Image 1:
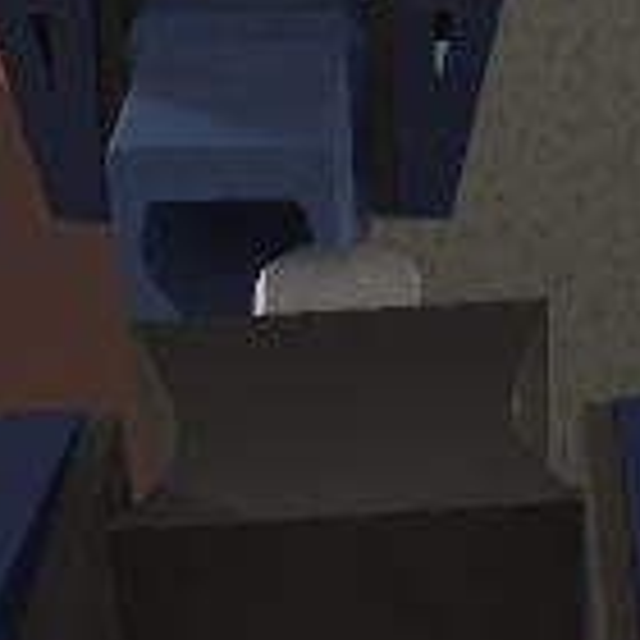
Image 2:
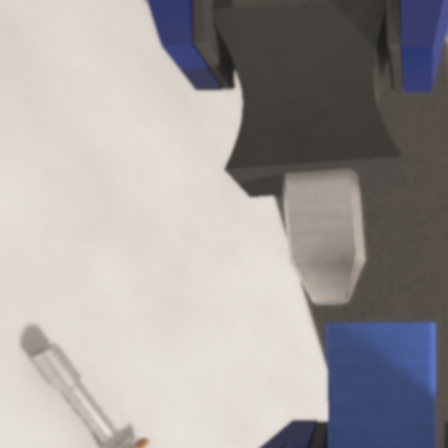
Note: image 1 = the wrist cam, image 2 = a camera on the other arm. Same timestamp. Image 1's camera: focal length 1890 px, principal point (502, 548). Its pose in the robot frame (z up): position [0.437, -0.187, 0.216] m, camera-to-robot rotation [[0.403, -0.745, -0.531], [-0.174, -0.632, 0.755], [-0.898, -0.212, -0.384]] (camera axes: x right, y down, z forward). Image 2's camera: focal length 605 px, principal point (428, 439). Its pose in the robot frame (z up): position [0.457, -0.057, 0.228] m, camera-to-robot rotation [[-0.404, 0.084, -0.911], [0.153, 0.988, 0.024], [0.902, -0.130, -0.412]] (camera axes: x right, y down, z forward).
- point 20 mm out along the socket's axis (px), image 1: (195, 404)
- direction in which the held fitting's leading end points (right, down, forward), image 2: [0.08, 0.99, 0.09]
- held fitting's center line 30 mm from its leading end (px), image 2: (312, 89)
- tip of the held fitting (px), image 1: (337, 262)
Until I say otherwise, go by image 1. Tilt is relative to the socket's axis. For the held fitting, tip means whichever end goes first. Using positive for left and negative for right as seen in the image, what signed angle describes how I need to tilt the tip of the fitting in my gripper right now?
-4°
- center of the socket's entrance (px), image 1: (228, 250)
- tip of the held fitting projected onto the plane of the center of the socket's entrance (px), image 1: (340, 237)
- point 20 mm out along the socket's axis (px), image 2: (383, 189)
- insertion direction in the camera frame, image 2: [0.00, 1.00, 0.09]
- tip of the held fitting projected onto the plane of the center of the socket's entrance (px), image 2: (331, 327)
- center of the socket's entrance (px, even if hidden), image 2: (384, 327)
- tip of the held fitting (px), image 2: (331, 301)
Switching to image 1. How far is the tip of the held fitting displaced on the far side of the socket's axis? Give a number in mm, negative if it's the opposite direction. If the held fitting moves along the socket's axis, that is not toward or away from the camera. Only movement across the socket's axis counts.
-2.5
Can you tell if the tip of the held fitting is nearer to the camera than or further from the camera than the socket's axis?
nearer
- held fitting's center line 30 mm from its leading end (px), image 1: (352, 522)
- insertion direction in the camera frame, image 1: [-0.02, -0.59, 0.81]
